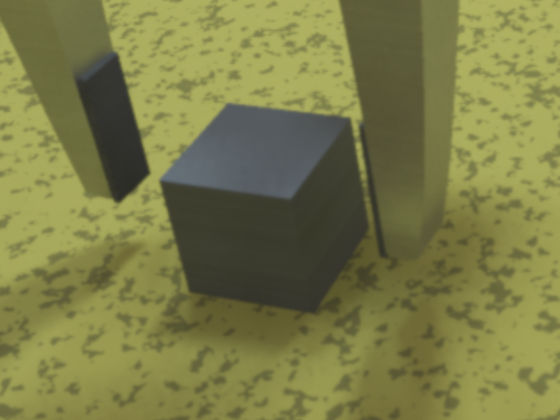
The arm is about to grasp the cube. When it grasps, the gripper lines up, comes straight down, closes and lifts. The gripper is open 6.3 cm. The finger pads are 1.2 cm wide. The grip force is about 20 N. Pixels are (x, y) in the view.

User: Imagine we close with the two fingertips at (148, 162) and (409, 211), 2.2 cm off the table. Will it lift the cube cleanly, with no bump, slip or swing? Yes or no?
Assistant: Yes
